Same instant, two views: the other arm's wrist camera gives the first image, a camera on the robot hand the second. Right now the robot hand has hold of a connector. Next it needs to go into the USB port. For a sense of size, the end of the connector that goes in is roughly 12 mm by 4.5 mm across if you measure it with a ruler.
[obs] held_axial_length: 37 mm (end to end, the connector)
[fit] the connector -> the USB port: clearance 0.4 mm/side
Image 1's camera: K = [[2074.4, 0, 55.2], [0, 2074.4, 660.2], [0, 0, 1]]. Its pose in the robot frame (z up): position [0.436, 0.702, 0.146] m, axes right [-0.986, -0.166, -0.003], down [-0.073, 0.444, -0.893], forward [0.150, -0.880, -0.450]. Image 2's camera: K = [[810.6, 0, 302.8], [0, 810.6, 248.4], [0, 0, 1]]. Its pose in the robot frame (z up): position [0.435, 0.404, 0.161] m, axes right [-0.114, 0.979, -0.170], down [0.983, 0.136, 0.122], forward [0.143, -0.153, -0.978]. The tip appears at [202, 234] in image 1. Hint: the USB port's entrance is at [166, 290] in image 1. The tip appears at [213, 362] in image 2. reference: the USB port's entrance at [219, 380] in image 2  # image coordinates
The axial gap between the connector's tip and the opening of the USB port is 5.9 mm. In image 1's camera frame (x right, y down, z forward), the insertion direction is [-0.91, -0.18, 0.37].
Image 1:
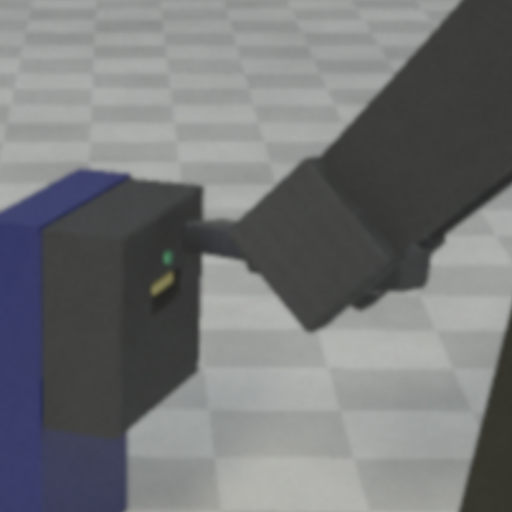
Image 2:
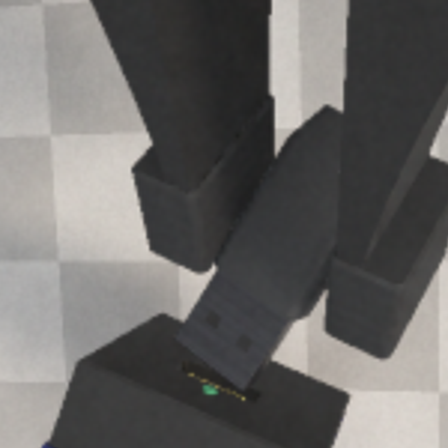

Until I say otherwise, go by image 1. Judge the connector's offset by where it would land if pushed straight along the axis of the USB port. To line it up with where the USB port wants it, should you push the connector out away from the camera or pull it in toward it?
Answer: Push out
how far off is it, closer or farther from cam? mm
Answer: closer, 2.8 mm
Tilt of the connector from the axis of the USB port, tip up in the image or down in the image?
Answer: Up
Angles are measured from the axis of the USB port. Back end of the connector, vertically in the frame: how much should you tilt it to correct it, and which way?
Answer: 3°, up
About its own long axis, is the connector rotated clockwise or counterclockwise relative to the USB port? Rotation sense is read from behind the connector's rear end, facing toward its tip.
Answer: Clockwise
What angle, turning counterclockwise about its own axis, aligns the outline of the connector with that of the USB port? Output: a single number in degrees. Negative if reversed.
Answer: 9
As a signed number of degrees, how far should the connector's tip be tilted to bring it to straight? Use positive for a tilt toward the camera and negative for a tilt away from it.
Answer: +11°
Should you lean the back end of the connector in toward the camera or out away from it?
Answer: away
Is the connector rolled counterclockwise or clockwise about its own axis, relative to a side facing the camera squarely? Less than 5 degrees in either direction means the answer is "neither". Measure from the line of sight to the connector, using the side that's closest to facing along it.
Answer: Counterclockwise
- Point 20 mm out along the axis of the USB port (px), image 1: [283, 305]
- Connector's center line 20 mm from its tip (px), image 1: [312, 253]
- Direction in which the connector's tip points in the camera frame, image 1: [-0.82, -0.26, 0.52]
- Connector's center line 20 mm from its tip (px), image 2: [290, 240]
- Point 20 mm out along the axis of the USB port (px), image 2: [266, 258]
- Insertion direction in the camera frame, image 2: [-0.36, 0.92, 0.18]
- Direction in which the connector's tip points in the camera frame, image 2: [-0.53, 0.83, 0.19]
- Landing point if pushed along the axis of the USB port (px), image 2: [199, 400]
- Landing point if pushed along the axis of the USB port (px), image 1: [167, 230]
